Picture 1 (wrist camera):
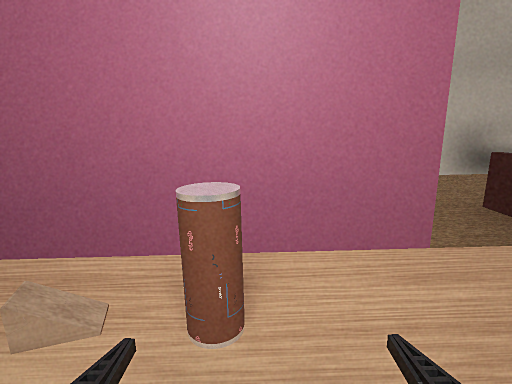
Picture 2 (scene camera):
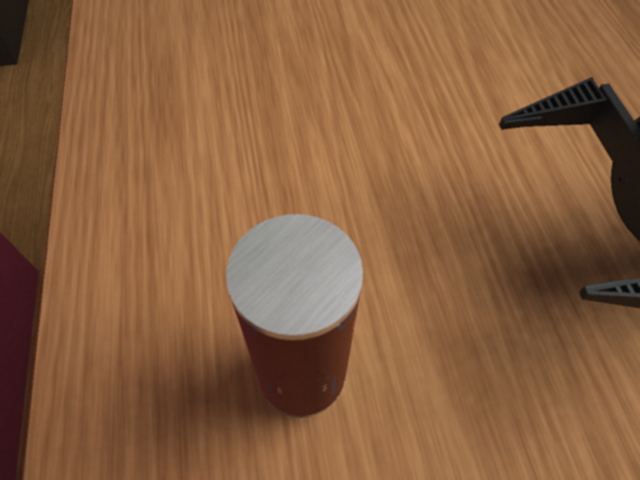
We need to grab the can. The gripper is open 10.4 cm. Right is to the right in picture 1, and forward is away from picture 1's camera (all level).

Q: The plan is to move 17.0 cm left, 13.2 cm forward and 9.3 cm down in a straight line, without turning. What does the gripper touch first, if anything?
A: The table
